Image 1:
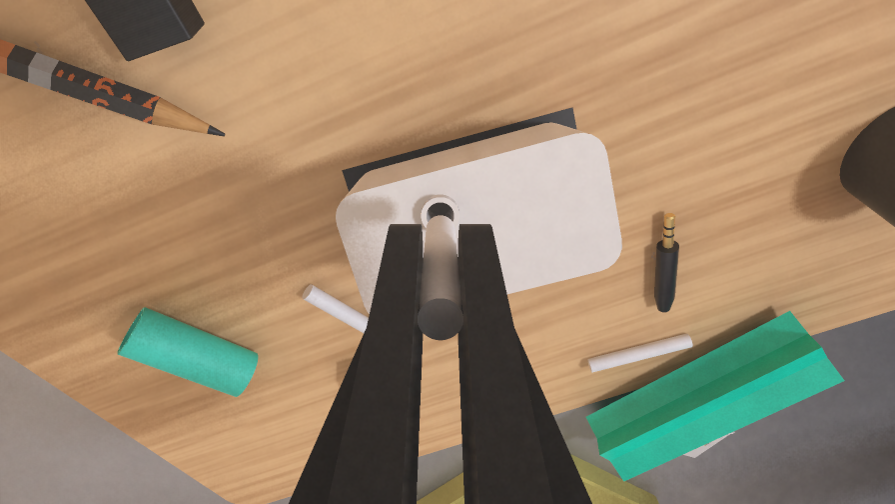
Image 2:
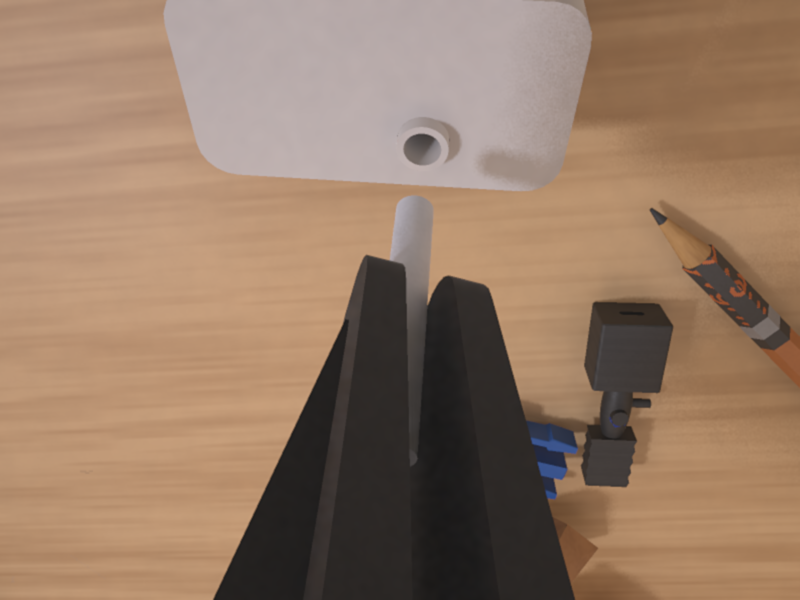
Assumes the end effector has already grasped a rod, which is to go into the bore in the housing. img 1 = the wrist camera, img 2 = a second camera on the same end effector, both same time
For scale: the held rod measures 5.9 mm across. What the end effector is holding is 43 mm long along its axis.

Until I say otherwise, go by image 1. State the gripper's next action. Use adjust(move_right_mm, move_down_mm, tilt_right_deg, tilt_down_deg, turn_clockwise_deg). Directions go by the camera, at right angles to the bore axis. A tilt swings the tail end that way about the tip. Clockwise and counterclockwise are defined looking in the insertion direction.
adjust(0.0, 0.9, 0, 0, 0)
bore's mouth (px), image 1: (440, 216)
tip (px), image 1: (440, 229)
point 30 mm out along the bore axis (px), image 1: (440, 256)
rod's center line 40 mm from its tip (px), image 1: (440, 310)
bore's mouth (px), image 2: (422, 149)
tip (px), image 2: (414, 210)
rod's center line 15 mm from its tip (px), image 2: (408, 278)
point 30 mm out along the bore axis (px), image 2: (409, 275)
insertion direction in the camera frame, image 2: [0.08, -0.74, 0.67]
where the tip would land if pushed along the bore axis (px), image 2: (420, 153)
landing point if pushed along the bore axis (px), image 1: (440, 212)
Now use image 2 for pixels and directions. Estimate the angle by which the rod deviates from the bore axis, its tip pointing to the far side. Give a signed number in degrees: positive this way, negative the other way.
0.3
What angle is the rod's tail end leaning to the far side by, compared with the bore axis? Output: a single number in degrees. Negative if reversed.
-0.3
